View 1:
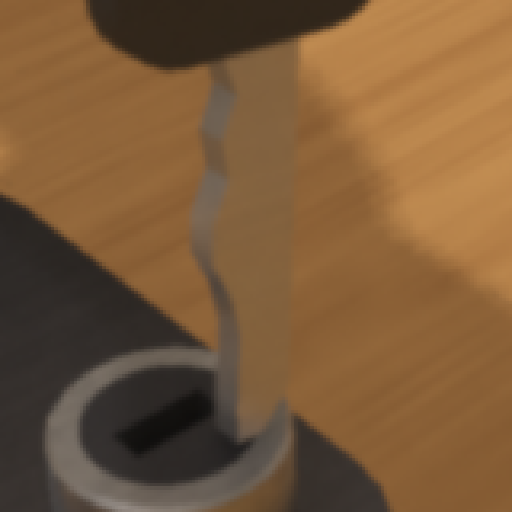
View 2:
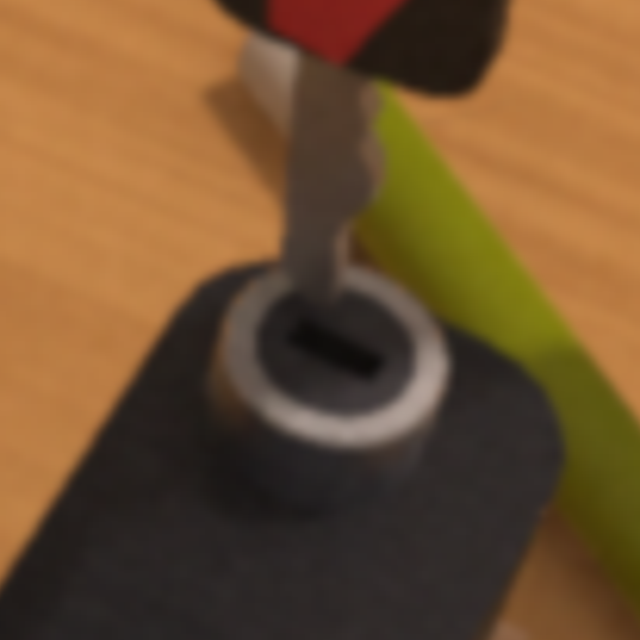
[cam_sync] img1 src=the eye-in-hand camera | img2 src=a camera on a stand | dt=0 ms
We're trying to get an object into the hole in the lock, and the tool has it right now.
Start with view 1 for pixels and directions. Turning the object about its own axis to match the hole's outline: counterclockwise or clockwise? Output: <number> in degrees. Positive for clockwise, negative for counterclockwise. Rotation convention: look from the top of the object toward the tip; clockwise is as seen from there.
0

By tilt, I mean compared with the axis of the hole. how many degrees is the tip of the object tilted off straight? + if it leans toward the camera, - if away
+7°

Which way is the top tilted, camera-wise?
Away from the camera.

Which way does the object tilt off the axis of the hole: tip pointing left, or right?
Left

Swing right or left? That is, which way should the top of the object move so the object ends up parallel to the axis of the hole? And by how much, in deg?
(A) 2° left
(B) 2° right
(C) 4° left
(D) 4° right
C

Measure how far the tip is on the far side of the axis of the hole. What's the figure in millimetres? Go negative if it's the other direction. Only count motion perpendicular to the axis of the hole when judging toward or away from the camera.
-2

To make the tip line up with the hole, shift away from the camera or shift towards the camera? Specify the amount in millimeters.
2 mm away

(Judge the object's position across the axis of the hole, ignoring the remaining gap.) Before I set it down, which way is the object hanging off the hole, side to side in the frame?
Right

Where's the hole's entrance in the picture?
[168, 422]

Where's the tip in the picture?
[238, 430]

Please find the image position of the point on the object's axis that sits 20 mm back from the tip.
[243, 177]

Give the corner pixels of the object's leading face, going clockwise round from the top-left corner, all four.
[216, 427], [239, 417], [261, 432], [237, 443]

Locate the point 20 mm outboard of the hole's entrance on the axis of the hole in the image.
[149, 192]

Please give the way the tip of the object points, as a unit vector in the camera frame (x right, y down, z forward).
[-0.01, 0.93, 0.36]

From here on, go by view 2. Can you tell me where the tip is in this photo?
[324, 293]

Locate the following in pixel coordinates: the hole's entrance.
[335, 350]

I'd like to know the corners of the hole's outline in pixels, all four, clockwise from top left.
[299, 315], [388, 358], [371, 385], [283, 342]

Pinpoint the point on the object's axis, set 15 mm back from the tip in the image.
[335, 176]

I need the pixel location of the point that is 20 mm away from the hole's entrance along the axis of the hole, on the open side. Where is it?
[389, 195]

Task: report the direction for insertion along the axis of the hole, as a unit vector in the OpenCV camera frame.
[-0.07, 0.54, 0.84]

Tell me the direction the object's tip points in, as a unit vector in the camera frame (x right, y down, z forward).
[0.07, 0.54, 0.84]

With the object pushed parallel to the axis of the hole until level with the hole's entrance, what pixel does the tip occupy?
[323, 296]

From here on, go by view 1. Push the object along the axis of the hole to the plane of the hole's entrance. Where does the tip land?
[239, 433]

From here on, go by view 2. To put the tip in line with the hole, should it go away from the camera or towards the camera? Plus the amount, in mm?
5 mm towards

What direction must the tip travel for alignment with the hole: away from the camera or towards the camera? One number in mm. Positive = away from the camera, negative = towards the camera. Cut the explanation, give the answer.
-5

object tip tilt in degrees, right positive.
8

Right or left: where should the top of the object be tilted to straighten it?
right
